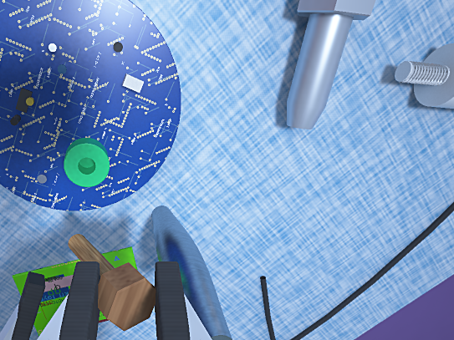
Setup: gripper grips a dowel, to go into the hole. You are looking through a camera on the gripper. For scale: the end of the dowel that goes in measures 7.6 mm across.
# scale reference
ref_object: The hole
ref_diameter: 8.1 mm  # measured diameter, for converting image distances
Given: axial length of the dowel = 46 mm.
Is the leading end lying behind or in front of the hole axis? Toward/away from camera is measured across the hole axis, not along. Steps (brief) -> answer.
Leading end at (76, 242), hole at (86, 166)
Gap along the axis ≈ 30.5 mm
Pushed straight in, it lands at (78, 211)
Its miss has a component of 45.4 px away from the viewer
Scale that way ≈ 1.98 px/mm
Offset = 45.4 / 1.98 = 22.9 mm
Answer: behind

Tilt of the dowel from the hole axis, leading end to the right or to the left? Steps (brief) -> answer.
Leading end at (76, 242)
30 mm back along its center line: (110, 279)
If it were straight, that would be at (74, 286)
The difference has a component of 36.5 px to the right
At about 2.94 px/mm, that's 36.5 / 2.94 = 12.4 mm
Its tail end leans asin(12.4 / 30) = 24° that way, so its leading end points to the left
Answer: left

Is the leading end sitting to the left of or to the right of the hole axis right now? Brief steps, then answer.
Leading end at (76, 242), hole at (86, 166)
Gap along the axis ≈ 30.5 mm
Pushed straight in, it lands at (78, 211)
Its miss has a component of 6.8 px to the left
Scale that way ≈ 2.15 px/mm
Offset = 6.8 / 2.15 = 3.2 mm
Answer: left
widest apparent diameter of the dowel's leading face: 19 px
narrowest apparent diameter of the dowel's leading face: 15 px
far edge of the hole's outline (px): (86, 174)
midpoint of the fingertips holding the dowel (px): (127, 281)
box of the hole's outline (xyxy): [77, 157, 95, 174]
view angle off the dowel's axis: 36°
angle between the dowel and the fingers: 31°
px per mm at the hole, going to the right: 2.2
